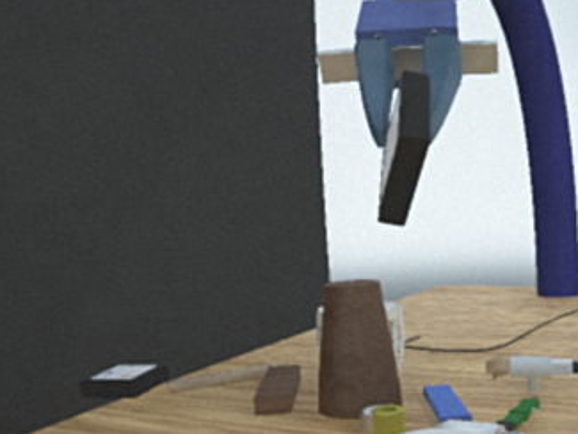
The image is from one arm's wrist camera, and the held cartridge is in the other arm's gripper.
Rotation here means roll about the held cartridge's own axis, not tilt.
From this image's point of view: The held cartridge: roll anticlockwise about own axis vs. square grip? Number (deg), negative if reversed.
-17
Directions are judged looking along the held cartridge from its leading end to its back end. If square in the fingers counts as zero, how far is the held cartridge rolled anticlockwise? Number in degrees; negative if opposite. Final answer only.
-17
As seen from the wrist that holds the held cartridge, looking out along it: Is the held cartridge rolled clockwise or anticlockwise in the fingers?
anticlockwise
